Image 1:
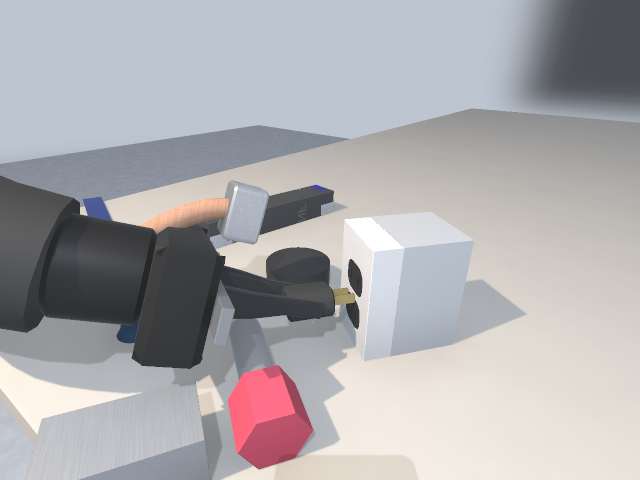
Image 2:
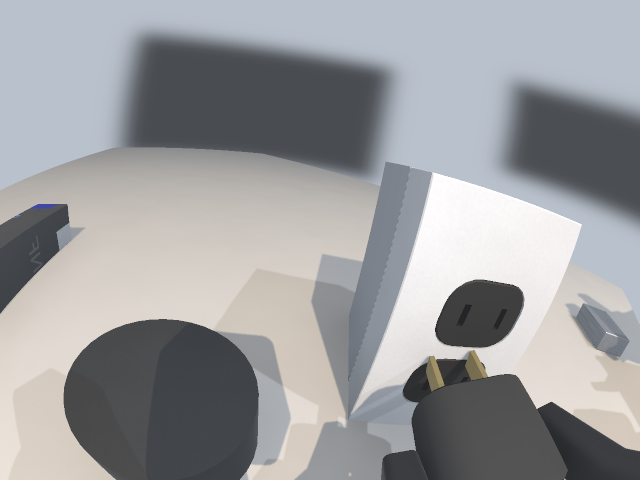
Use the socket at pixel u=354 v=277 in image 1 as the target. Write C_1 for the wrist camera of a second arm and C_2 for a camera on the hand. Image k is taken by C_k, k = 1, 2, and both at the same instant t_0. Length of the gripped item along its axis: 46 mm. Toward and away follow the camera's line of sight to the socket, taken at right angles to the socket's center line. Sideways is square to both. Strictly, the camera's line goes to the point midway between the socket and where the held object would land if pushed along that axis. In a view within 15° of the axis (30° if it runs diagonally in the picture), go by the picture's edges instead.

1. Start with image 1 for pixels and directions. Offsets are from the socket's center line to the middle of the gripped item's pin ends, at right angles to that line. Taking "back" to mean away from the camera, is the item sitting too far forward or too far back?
too far back
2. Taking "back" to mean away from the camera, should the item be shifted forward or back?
forward
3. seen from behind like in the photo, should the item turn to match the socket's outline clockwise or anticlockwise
clockwise
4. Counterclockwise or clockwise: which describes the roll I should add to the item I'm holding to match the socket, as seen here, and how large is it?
Clockwise, 14°.
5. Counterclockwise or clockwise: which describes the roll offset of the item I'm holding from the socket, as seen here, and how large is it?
Counterclockwise, 14°.
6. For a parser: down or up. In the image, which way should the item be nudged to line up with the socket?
up
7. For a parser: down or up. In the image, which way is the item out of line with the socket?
down
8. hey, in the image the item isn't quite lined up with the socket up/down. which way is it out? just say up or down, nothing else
down
